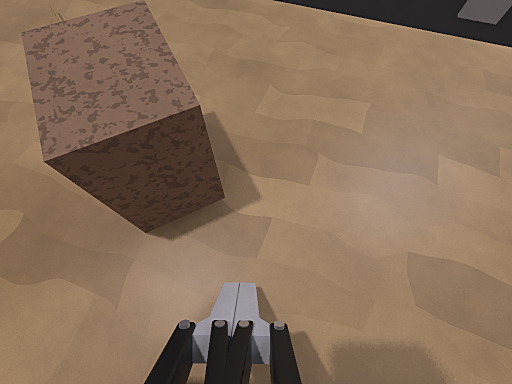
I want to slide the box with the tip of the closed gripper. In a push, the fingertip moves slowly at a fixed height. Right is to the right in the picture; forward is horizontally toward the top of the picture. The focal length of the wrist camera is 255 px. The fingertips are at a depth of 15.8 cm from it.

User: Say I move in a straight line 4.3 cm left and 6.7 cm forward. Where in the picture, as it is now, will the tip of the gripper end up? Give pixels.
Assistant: (182, 193)

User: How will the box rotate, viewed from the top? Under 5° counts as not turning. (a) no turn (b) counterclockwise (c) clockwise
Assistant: a

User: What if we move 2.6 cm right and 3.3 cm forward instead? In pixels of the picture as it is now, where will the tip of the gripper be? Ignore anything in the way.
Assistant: (278, 239)

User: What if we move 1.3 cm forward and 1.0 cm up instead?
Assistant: (239, 268)

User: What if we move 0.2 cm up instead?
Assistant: (239, 292)

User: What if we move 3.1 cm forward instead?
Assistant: (240, 242)

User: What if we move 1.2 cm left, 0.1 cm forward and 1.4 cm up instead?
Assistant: (217, 288)
